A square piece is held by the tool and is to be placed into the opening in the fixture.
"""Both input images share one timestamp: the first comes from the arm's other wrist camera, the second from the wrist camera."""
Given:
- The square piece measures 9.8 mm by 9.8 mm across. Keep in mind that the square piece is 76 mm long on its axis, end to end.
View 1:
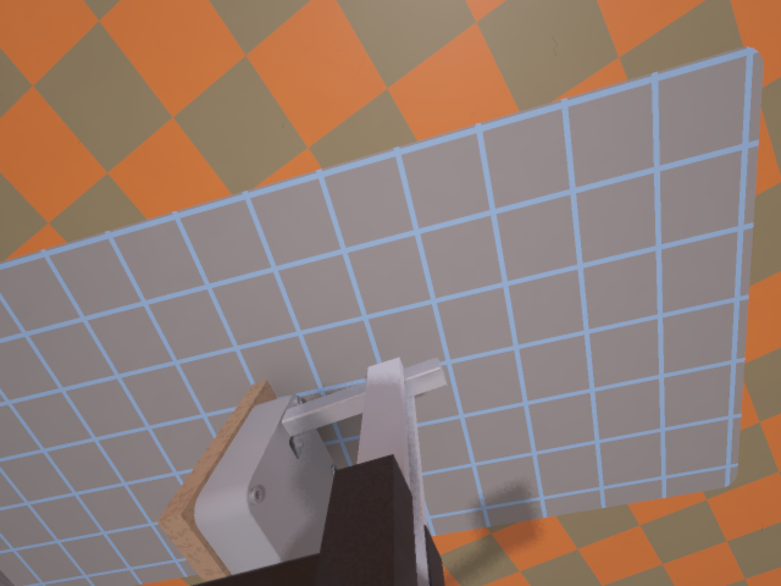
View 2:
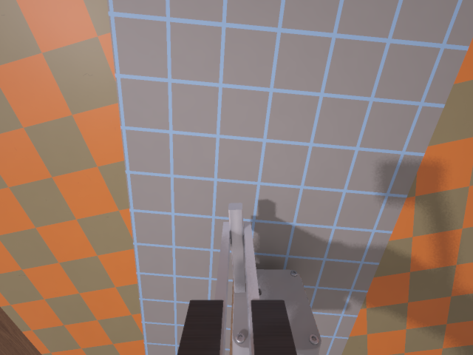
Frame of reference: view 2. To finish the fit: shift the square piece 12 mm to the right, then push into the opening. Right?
Not yet. Tilt the square piece's rear end 3 degrees to the right, pivoting on its leading end. Then make that move, and push it straight in.
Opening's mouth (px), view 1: [296, 443]
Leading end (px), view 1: [289, 422]
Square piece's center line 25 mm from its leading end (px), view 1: [337, 406]
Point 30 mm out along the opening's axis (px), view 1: [354, 426]
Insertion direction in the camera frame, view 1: [-0.94, 0.32, 0.13]
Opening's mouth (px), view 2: [254, 289]
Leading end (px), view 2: [240, 287]
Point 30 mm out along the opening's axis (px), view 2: [255, 260]
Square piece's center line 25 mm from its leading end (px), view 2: [238, 263]
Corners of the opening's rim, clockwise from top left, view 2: [247, 283], [260, 283], [261, 295], [248, 295]
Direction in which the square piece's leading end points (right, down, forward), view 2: [0.05, 0.94, 0.35]
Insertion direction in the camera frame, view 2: [0.00, 0.94, 0.35]
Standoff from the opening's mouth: 2 mm
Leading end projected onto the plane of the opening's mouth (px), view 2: [240, 288]
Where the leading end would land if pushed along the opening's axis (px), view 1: [286, 423]
